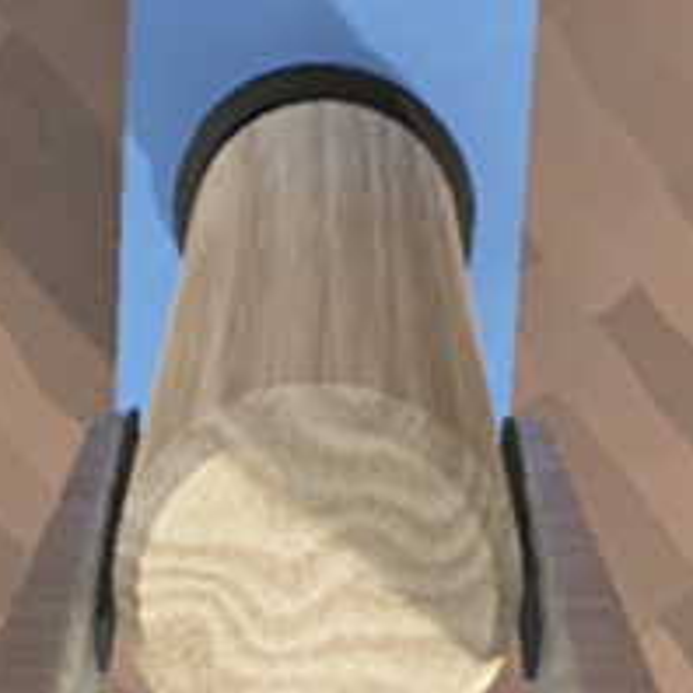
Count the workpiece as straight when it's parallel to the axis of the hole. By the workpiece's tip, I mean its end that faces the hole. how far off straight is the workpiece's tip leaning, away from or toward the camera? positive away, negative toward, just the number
+4°
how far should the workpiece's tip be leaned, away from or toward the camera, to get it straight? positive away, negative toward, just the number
-4°
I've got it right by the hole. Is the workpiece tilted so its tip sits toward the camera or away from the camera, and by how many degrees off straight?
Tip away from the camera, 4°
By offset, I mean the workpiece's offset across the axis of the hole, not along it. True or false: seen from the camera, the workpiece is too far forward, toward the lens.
True
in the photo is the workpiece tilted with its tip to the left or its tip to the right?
left
